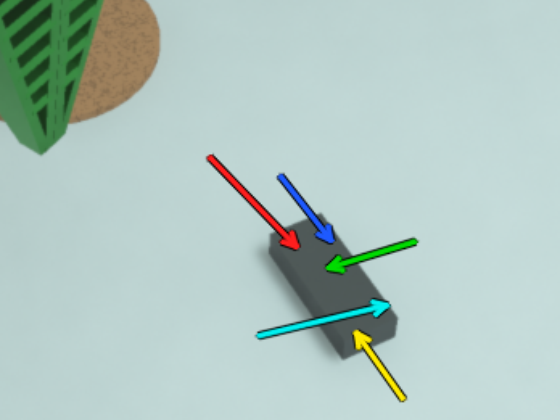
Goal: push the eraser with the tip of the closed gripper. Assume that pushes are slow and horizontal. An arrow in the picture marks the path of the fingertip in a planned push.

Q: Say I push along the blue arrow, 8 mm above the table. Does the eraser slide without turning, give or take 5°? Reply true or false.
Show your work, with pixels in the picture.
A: The push goes from [280, 176] to [331, 240].
In the picture, it goes mostly down.
The center of mass is at [331, 284].
The push's line passes right of the center of mass.
Pushing down, right of the center of mass, turns it clockwise.
Answer: false
